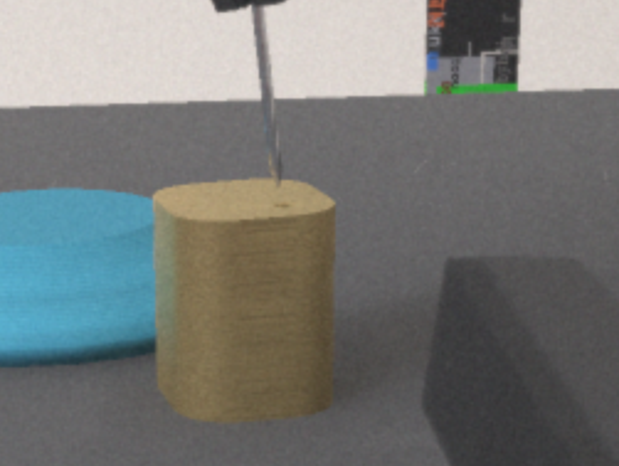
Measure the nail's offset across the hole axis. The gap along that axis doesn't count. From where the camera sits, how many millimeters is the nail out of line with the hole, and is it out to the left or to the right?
1.1 mm, to the left
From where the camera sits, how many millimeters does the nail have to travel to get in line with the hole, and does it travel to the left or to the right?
1.1 mm, to the right
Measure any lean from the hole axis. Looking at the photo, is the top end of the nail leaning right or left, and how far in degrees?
Left, 6.4°
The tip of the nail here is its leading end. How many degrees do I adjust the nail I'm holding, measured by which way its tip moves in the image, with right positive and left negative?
-6.4°
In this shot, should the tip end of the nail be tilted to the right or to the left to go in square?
It should be tilted to the left.
